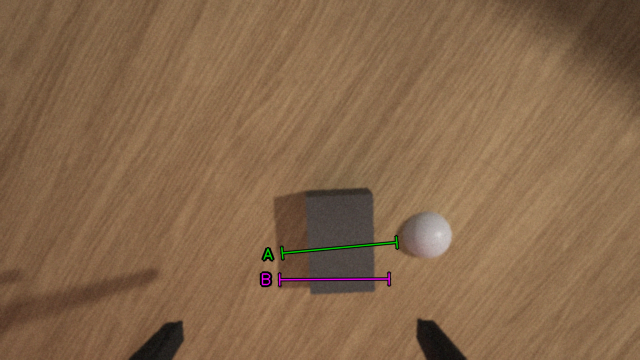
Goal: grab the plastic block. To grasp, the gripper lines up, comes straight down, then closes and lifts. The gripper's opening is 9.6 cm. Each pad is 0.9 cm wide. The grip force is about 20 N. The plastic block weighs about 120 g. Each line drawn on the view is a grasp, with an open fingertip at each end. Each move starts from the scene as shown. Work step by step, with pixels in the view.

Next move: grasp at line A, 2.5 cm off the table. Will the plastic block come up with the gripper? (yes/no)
Open fingertips: (282, 253) and (396, 242)
Way in: clear.
The fingers overlap it by 0.3 cm from their tips.
Width at the pads: 5.4 cm
Once gripped, the pads press on it head-on.
Weight: about 120 g
Center of mass: (339, 239), 0.3 cm horizontally from the middle of where it's gripped
The pads can hold that.
Answer: yes

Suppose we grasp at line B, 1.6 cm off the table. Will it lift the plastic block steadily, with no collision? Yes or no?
Open fingertips: (279, 279) and (389, 279)
Way in: clear.
The fingers overlap it by 1.3 cm from their tips.
Width at the pads: 5.4 cm
Once gripped, the pads press on it head-on.
Weight: about 120 g
Center of mass: (339, 239), 3.6 cm horizontally from the middle of where it's gripped
The pads can hold that.
Answer: Yes
